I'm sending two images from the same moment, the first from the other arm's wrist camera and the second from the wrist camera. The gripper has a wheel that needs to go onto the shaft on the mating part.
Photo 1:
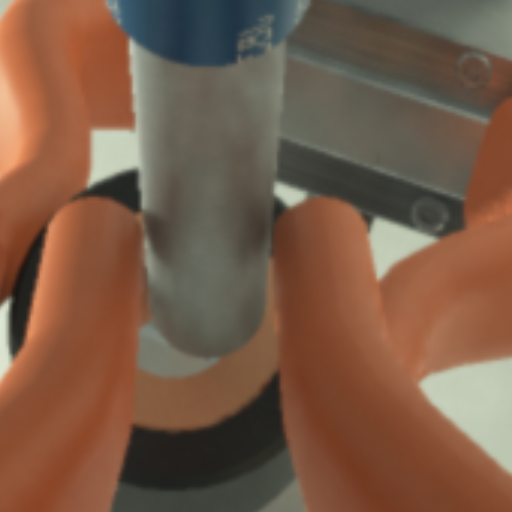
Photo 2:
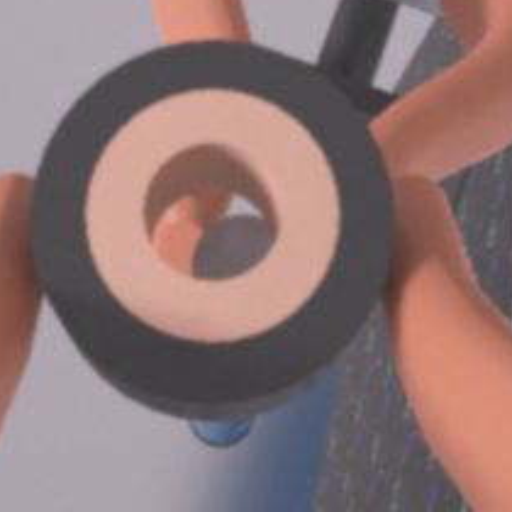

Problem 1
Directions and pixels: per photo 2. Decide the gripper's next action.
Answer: Shift the wheel 2.9 mm right. Then guide it straight on.
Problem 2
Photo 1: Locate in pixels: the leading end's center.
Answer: [174, 313]
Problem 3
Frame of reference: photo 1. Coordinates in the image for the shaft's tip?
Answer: [207, 300]
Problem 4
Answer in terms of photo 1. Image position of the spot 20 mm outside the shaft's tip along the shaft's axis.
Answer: [207, 381]
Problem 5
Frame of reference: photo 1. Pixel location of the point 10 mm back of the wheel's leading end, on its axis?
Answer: [175, 353]
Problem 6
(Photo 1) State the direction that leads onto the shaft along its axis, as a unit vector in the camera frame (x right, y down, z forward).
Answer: [0.00, -0.59, -0.80]
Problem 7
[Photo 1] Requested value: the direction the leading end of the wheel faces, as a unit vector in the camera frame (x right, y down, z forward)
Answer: [0.01, -0.59, -0.81]
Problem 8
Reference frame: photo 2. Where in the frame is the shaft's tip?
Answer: [243, 265]
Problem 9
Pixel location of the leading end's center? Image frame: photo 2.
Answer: [212, 251]
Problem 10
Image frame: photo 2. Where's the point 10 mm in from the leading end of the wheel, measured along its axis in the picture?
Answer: [212, 225]
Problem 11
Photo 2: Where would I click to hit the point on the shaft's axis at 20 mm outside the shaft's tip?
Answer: [251, 214]
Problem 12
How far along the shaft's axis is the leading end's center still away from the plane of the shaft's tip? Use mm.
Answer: 4.8 mm
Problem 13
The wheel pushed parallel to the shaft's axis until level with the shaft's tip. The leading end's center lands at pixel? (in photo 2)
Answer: [212, 262]
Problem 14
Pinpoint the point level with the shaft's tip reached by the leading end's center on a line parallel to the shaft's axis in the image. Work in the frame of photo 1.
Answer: [173, 291]
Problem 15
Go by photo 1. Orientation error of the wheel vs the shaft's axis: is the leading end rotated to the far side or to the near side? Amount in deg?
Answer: 0°
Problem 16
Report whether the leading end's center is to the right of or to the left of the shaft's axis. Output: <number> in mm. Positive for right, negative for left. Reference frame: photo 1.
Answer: -2.8
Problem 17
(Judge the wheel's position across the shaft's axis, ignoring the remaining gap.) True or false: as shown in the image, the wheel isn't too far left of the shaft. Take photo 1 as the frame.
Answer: False
